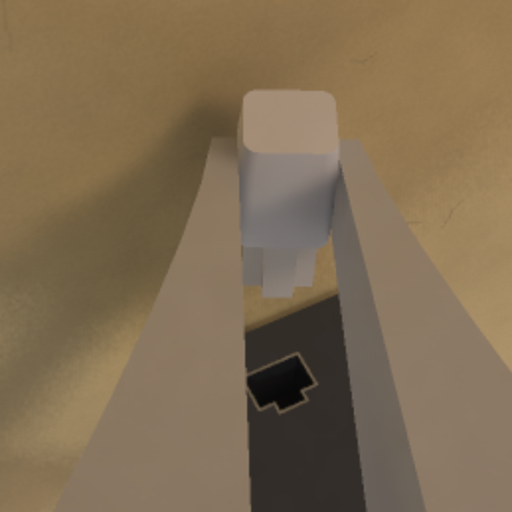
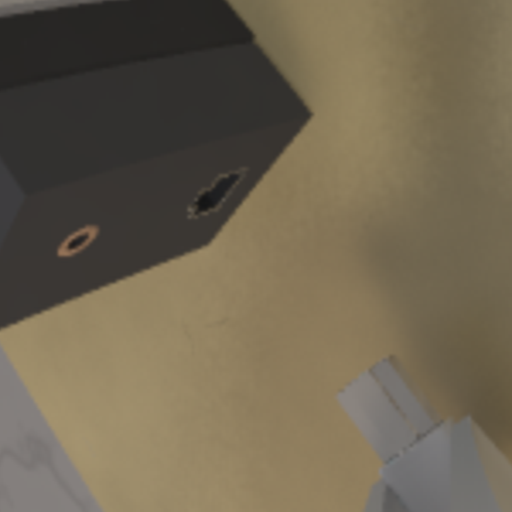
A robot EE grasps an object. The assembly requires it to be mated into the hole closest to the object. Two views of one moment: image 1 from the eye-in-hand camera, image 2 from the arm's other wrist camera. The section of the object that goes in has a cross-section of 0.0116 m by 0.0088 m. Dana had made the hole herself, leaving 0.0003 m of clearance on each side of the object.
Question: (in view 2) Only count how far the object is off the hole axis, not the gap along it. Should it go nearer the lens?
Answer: No
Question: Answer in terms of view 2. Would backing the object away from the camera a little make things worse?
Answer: No
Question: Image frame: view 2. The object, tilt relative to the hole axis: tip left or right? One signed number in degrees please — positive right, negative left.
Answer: 0
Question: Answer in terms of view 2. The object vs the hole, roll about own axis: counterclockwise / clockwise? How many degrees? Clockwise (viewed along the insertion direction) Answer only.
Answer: Clockwise, 27°
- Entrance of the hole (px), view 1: (278, 381)
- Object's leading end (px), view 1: (276, 269)
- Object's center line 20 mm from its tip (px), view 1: (283, 196)
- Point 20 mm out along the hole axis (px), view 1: (284, 328)
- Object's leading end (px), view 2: (364, 374)
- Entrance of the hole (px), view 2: (218, 193)
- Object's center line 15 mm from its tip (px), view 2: (414, 442)
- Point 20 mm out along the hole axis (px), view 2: (278, 275)
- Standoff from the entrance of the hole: 44.6 mm
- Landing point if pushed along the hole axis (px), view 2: (221, 181)
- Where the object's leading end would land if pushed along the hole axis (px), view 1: (264, 397)
